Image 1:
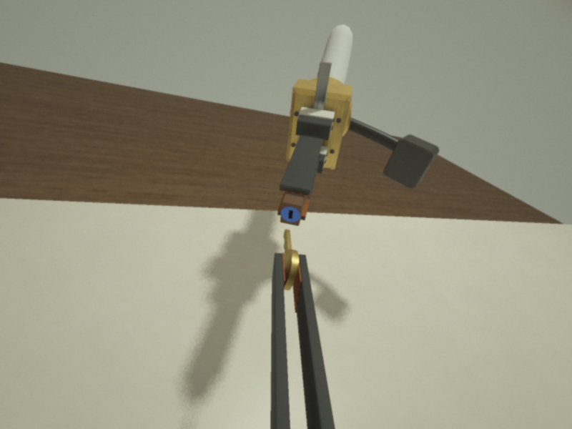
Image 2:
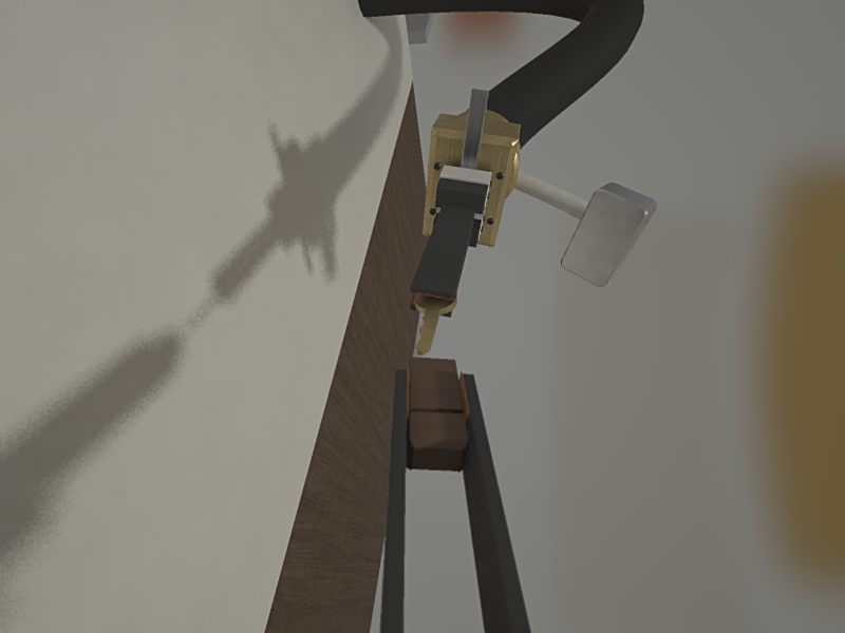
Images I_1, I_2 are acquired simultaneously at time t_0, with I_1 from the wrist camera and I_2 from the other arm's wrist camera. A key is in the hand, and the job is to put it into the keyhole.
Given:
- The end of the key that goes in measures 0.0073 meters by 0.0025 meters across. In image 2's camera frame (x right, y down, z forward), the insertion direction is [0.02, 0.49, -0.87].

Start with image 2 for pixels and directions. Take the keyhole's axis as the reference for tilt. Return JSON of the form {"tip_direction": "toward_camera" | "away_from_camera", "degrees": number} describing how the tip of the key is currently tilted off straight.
{"tip_direction": "away_from_camera", "degrees": 11.5}

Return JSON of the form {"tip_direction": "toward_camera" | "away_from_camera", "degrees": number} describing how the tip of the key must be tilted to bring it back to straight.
{"tip_direction": "toward_camera", "degrees": 11.5}

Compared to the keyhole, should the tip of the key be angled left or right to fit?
Right.

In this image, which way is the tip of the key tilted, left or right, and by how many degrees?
Left, 14.1 degrees

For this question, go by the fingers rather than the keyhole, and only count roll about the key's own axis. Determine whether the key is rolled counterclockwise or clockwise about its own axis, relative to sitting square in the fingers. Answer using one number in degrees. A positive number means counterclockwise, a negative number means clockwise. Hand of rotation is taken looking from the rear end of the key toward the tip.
-12.4

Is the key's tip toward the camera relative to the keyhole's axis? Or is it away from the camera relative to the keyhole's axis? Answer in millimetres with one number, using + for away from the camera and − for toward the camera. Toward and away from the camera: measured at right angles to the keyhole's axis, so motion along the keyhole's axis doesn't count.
-0.5

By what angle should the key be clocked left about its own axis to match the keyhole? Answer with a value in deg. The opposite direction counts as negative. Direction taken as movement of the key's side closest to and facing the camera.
-12.4
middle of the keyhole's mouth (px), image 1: (290, 214)
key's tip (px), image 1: (286, 231)
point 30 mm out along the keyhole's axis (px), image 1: (280, 246)
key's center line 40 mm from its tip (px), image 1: (289, 273)
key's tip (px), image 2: (419, 353)
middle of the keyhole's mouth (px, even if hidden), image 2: (430, 372)
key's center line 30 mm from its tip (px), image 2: (433, 307)
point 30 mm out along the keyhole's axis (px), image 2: (427, 332)
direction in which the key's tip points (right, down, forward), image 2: [-0.22, 0.65, -0.73]
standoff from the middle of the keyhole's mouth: 12.7 mm
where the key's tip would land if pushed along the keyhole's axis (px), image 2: (420, 371)
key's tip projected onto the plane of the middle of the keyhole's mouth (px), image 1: (290, 218)

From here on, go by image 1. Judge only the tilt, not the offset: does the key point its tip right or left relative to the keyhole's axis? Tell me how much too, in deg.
left, 11.3 deg

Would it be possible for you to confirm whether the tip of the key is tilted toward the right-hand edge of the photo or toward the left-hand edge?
It is tilted toward the left-hand edge.
